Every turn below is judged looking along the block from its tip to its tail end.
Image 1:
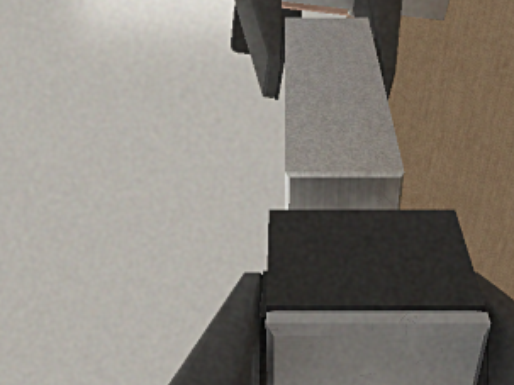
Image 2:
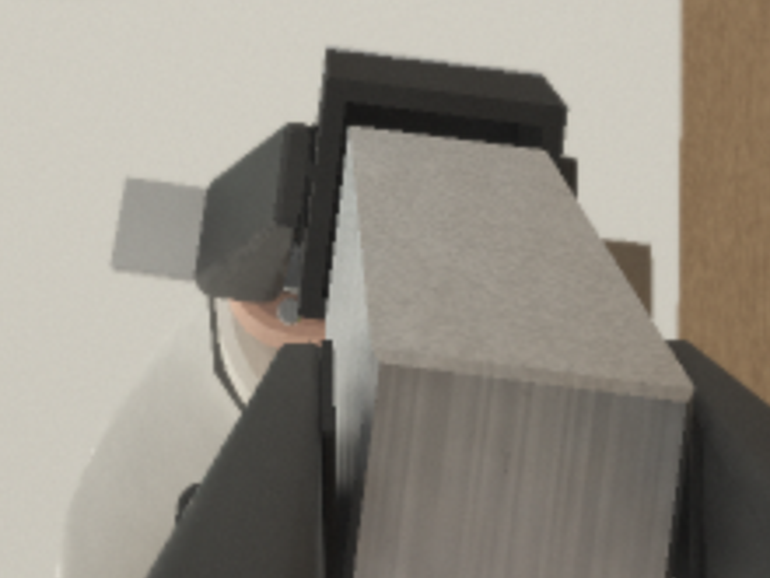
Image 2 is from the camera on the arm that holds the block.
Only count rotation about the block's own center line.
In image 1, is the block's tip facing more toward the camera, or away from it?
Toward
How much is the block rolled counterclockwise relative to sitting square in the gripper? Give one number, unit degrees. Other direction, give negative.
7.8
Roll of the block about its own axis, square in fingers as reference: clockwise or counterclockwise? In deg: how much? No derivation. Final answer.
7.8° counterclockwise
